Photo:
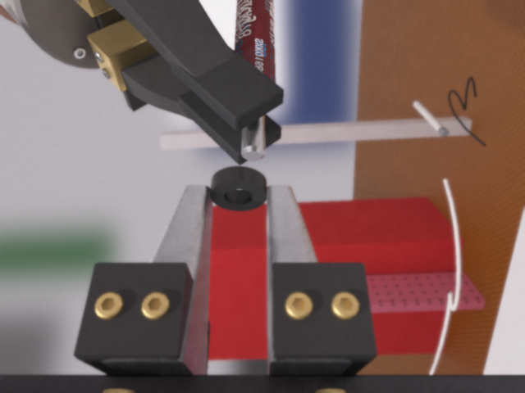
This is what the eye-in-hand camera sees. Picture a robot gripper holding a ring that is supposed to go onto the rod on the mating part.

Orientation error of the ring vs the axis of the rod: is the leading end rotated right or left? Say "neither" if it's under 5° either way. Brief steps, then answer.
Leading end at x=239, y=181
10 mm back along its center line: x=237, y=214
If it were straight, that would be at x=237, y=214
The difference has a component of 0.0 px right
At about 3.96 px/mm, that's 0.0 / 3.96 = 0.0 mm
Its back end leans asin(0.0 / 10) = 0° that way
Final answer: neither
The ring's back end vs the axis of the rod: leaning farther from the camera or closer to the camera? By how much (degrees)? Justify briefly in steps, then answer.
Leading end at x=239, y=181
10 mm back along its center line: x=237, y=214
If it were straight, that would be at x=237, y=214
The difference has a component of 0.0 px closer to the camera
At about 1.97 px/mm, that's 0.0 / 1.97 = 0.0 mm
Its back end leans asin(0.0 / 10) = 0° that way
Final answer: 0°
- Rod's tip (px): x=253, y=156
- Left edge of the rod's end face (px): x=244, y=156
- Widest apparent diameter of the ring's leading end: 56 px
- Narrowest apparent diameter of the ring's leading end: 31 px
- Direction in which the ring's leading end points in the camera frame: [0.00, -0.84, 0.54]
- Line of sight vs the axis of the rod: 52°
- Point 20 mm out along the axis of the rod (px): x=252, y=219
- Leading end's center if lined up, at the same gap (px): x=252, y=182
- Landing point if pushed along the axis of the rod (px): x=240, y=156
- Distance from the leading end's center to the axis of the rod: 3.6 mm
